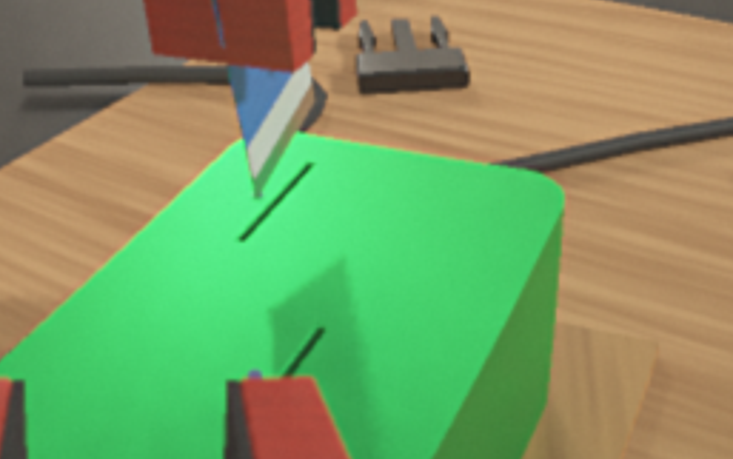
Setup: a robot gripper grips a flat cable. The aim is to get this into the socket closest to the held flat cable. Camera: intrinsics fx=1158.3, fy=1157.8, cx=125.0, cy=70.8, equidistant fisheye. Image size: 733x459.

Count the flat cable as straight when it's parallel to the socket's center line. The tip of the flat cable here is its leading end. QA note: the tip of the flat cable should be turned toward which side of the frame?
Left
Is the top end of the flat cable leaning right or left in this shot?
Left.
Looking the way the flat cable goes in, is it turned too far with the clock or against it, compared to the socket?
Against it
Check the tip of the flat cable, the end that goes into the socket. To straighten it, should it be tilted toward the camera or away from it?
Toward the camera
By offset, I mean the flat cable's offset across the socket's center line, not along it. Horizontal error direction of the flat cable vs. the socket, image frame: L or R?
R
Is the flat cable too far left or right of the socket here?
right
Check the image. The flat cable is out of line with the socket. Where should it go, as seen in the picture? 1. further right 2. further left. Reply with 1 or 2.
2
